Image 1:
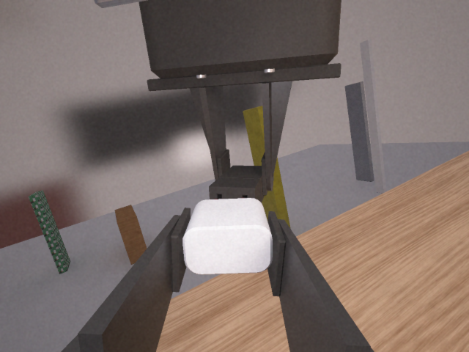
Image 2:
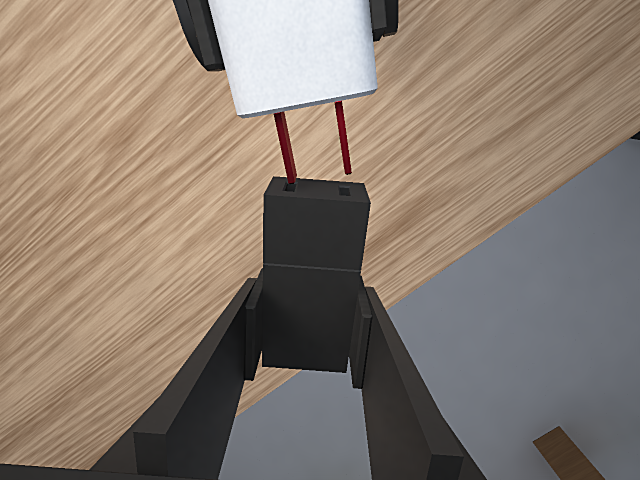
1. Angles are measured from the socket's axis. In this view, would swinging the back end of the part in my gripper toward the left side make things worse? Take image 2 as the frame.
Yes
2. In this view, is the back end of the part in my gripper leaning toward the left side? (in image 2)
Yes
